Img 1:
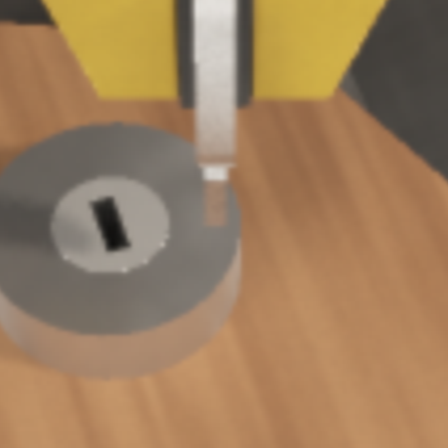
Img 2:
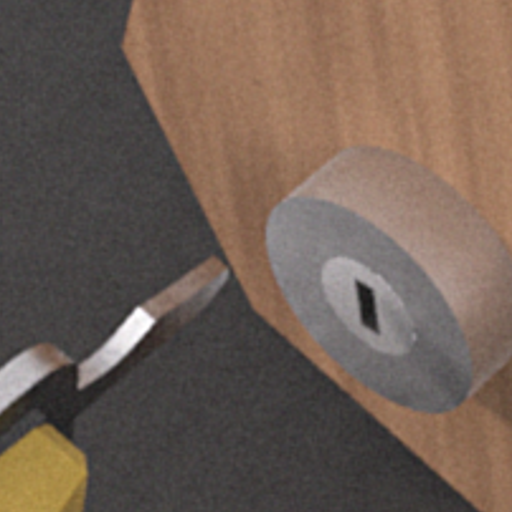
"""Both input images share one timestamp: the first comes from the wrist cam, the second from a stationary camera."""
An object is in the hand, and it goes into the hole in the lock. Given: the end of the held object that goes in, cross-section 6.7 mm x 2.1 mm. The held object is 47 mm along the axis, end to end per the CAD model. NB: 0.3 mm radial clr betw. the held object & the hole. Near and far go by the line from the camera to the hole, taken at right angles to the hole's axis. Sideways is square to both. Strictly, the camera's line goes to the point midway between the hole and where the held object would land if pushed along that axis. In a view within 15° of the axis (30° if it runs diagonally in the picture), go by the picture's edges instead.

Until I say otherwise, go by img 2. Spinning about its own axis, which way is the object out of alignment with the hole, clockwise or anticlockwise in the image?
It's out clockwise.
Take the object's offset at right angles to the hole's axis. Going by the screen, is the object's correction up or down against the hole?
The correction is down on the screen.
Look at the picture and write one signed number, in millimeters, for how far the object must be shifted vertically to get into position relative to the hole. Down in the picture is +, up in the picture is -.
+13 mm
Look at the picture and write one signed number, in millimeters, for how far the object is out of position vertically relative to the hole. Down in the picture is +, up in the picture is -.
-13 mm
